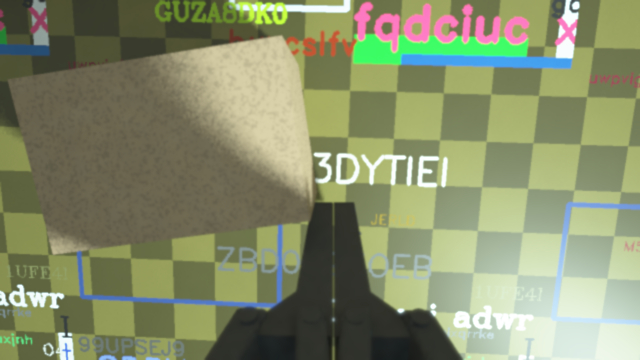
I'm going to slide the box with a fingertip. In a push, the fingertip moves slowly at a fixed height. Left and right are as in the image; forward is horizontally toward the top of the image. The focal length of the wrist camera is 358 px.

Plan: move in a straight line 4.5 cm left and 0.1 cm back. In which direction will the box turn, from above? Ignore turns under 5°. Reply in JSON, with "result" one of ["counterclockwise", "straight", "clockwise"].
{"result": "straight"}
